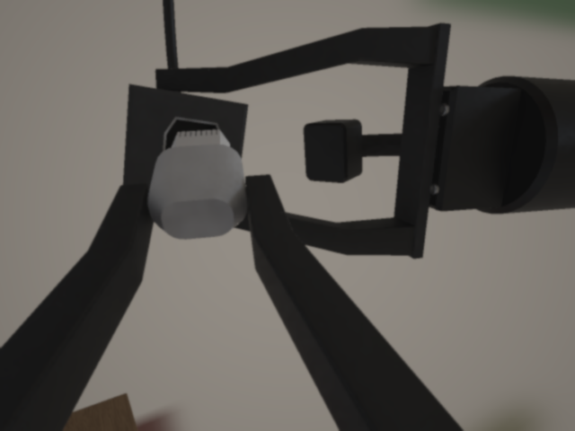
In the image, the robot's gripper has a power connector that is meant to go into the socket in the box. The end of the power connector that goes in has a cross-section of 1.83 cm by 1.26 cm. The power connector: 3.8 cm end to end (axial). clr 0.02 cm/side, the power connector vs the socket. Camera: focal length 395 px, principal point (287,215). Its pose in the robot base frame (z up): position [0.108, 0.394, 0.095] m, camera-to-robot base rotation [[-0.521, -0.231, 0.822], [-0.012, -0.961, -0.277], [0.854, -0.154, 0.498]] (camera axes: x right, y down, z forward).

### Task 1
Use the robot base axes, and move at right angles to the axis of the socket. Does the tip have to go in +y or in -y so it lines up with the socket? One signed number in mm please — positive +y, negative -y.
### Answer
+1.5
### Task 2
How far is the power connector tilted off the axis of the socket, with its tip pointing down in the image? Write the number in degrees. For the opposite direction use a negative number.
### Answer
-20
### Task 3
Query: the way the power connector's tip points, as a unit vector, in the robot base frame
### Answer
[0.87, 0.34, 0.35]
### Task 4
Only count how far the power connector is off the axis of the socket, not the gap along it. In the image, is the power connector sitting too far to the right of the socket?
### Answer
Yes
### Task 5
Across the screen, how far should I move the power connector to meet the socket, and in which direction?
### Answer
0.8 mm to the left
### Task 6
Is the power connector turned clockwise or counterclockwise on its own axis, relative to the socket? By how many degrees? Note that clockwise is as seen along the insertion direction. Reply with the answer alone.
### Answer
14 degrees counterclockwise
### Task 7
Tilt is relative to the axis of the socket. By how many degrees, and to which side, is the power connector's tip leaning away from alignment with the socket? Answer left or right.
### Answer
10 degrees, right
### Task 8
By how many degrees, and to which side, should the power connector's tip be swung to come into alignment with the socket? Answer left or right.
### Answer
10 degrees, left
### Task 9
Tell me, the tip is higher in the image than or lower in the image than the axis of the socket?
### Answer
lower
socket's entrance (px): (194,141)
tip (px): (201,148)
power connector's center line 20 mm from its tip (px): (200,180)
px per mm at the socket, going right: 3.0
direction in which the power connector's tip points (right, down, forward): [-0.15, -0.58, 0.80]
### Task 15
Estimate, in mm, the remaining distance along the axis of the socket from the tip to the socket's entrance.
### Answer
Hard to tell from nearly end-on: roughly 0 to 12 mm. A side view would help.
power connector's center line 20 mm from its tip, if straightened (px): (212,156)
